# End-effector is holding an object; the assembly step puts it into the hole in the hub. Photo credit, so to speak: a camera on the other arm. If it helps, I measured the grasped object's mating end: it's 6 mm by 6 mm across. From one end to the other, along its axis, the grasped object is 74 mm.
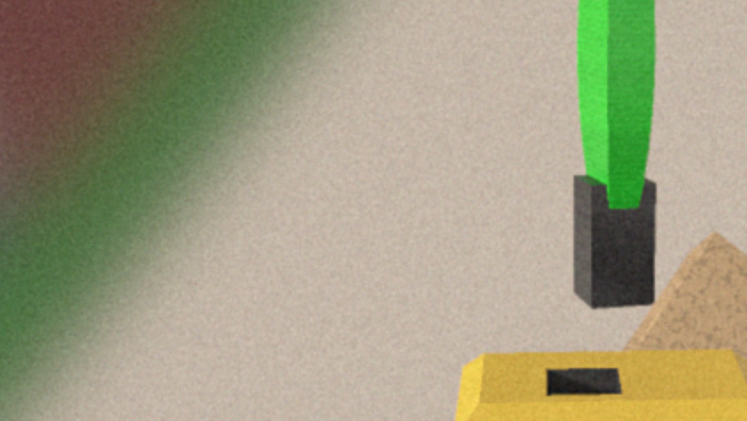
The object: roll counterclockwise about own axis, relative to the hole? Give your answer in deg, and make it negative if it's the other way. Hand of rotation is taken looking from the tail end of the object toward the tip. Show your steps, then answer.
Across its tip, its midline runs from (582, 302) to (644, 297)
Matched to the hole, that would run from (580, 300) to (645, 299)
So it's rolled about 13° counterclockwise
Answer: 13

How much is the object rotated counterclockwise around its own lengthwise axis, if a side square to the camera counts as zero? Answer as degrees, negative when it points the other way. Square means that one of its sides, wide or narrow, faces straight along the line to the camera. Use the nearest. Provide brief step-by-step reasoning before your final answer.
Across its tip, its midline runs from (582, 302) to (644, 297)
Square to the camera, that would run from (580, 299) to (645, 300)
So it's rolled about 17° counterclockwise
Answer: 17

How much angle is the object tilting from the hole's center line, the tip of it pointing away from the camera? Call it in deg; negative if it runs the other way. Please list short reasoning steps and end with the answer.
If it were straight, the object would be seen about 72° from end-on
It's seen about 76° from end-on
Its tail end leans 76 - 72 = 4° farther from the camera, so its tip points closer to the camera
Answer: -4

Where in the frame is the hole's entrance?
(583, 381)

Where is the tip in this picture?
(613, 299)

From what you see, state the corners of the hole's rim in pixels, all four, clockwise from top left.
(546, 369), (616, 367), (621, 394), (547, 395)

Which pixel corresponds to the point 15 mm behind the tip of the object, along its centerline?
(614, 136)

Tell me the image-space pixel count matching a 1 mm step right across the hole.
10.5

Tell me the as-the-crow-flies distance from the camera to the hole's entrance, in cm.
12.3 cm

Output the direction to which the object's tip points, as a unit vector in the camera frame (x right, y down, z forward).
[-0.01, 0.95, 0.32]

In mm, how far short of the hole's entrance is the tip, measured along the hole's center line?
8.2 mm

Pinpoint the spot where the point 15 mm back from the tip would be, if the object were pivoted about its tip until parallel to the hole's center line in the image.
(614, 138)

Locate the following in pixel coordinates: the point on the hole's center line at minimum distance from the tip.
(582, 299)

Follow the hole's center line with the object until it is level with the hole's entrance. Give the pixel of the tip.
(613, 381)
